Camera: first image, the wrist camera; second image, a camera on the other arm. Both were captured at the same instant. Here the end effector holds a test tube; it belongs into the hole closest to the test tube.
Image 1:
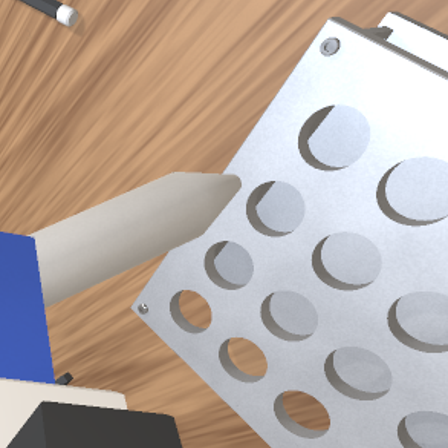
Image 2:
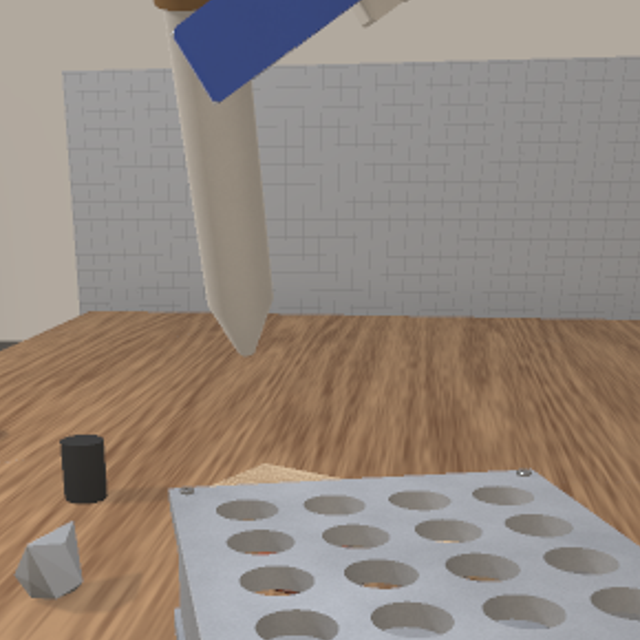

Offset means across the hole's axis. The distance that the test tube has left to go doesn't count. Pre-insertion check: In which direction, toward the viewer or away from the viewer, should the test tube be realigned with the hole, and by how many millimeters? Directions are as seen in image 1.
Toward the viewer, 3.9 mm
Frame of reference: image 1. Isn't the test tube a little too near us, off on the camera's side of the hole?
No
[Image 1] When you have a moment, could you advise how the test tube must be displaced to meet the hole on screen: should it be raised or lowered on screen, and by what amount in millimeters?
Raised, 2.4 mm
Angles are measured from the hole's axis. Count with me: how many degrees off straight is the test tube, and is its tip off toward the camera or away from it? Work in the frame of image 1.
20 degrees, toward the camera.
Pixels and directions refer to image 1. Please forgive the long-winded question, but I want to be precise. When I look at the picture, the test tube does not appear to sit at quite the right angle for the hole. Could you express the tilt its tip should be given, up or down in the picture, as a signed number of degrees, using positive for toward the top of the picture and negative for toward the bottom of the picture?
-4°
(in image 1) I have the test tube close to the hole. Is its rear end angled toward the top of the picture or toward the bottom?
Bottom
